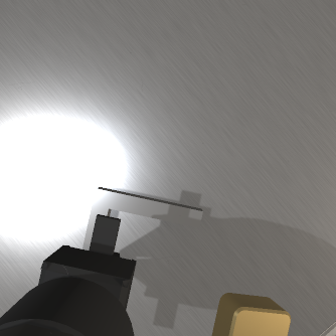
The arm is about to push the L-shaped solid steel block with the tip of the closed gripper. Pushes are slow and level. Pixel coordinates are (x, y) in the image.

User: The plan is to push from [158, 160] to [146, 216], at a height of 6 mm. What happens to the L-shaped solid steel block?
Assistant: It slides, and turns clockwise by about 20° (seen from above).
